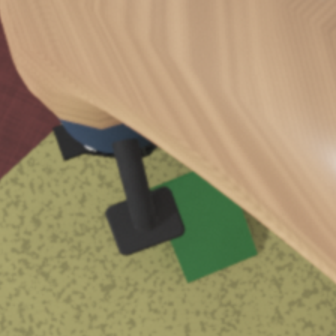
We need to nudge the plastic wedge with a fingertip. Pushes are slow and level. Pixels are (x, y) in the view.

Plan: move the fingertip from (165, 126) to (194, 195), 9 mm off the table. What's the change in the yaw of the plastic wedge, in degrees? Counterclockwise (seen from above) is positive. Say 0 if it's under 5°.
0
